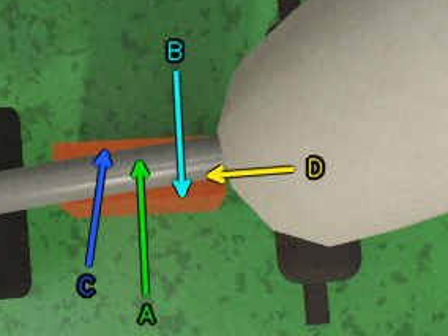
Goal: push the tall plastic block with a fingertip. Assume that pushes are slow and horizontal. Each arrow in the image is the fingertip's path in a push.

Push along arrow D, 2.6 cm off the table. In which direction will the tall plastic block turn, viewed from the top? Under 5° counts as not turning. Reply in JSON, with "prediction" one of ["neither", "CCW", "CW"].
{"prediction": "neither"}
